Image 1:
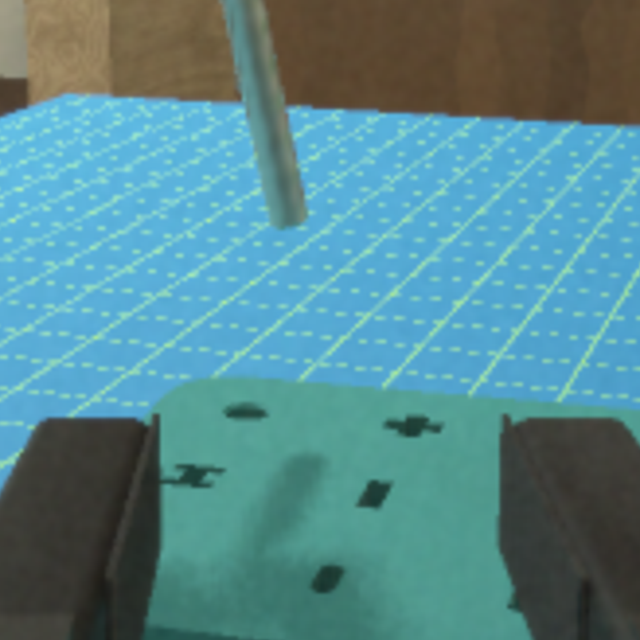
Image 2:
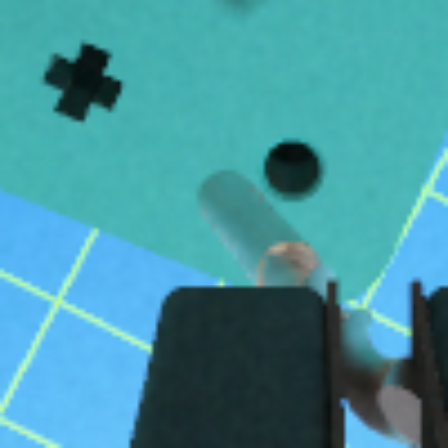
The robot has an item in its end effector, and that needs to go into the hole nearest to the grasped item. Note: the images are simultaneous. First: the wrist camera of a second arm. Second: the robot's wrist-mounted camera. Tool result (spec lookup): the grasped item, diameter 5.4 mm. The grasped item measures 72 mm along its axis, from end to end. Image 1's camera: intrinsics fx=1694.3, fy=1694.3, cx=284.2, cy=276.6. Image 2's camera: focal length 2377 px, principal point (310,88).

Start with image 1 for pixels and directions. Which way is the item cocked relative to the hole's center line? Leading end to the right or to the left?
Right

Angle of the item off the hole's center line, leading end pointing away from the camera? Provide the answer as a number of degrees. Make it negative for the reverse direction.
2

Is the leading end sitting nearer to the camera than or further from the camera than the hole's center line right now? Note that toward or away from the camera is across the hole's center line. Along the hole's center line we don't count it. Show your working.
Leading end at (290,224), hole at (247,411)
Gap along the axis ≈ 27.1 mm
Pushed straight in, it lands at (291,415)
Its miss has a component of 4.7 px nearer to the camera
Scale that way ≈ 2.57 px/mm
Offset = 4.7 / 2.57 = 1.8 mm
=> Nearer
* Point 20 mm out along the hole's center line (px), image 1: (245,271)
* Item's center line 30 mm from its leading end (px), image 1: (243,2)
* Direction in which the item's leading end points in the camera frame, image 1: [0.20, 0.93, 0.30]
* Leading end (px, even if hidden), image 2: (225,197)
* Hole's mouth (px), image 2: (291,169)
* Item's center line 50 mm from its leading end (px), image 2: (337,330)
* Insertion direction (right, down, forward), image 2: [0.00, -0.16, 0.99]
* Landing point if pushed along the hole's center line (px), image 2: (234,144)
